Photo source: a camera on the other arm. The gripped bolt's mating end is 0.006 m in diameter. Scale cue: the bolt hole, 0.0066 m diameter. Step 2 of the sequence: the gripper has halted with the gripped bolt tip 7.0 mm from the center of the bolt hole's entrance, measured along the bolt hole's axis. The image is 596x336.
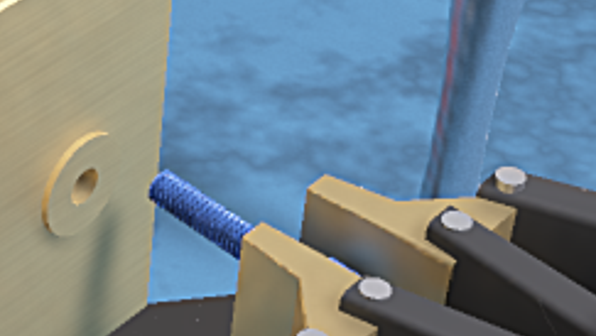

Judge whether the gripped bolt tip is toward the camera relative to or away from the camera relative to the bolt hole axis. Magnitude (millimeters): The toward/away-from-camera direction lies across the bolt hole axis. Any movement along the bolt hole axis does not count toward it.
Away, 9 mm
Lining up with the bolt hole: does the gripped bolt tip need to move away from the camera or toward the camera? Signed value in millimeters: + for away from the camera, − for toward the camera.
-9
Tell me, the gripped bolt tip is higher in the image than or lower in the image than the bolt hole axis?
Higher
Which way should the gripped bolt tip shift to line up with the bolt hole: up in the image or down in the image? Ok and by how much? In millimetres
Down, 6 mm
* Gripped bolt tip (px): [159, 185]
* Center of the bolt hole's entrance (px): [84, 186]
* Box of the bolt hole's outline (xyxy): [71, 168, 97, 204]
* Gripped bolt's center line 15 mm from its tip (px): [228, 232]
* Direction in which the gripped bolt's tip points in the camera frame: [-0.65, -0.48, 0.59]
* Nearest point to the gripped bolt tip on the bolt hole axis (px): [117, 204]
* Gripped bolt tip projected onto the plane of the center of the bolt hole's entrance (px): [126, 167]
